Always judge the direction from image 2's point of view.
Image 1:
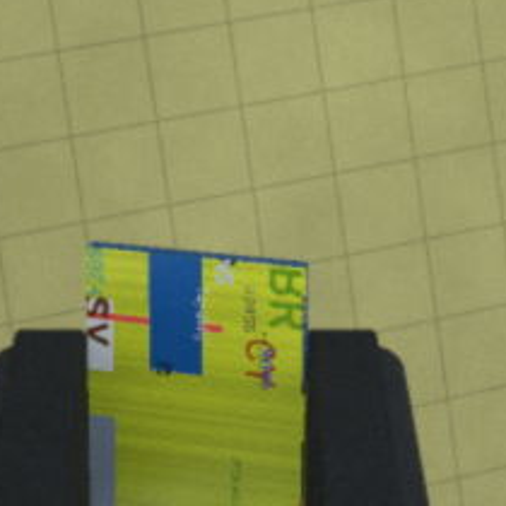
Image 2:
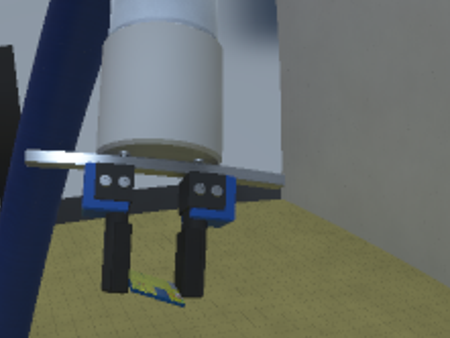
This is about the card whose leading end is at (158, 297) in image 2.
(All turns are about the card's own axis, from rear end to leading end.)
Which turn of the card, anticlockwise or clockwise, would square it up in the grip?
Anticlockwise
